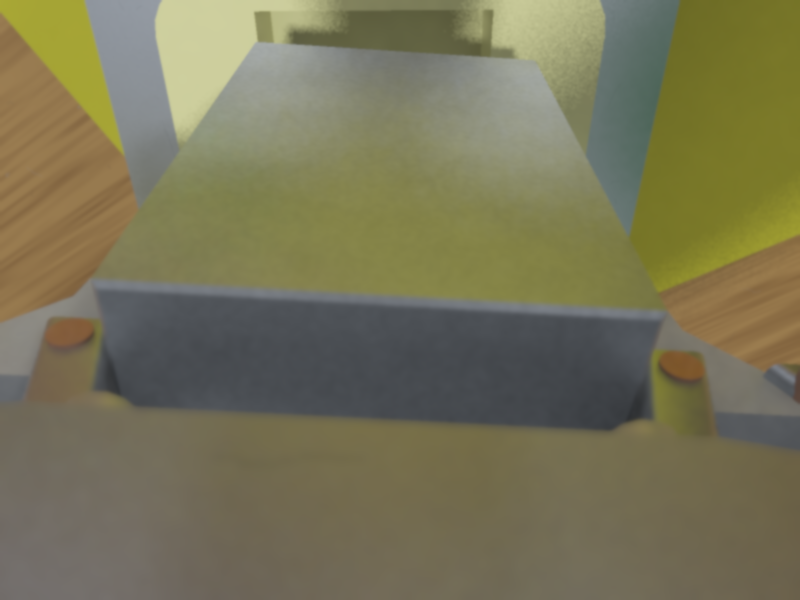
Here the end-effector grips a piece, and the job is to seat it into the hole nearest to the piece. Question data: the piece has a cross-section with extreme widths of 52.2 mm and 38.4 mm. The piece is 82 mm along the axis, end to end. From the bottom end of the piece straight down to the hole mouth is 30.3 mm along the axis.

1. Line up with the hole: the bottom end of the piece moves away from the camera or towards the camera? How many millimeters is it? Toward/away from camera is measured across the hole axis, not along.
away, 1 mm
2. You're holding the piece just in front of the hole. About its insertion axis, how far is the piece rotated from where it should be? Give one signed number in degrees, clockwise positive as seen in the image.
+4°
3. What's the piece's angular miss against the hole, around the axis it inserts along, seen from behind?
4 degrees clockwise
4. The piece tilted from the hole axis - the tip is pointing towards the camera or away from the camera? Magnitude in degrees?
away, 1 degree
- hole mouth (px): [376, 98]
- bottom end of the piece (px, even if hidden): [390, 147]
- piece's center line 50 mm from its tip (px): [383, 282]
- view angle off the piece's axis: 22 degrees
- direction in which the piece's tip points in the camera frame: [0.01, -0.57, 0.82]
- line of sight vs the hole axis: 19 degrees
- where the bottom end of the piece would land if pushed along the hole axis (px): [392, 96]
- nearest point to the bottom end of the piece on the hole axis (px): [371, 148]
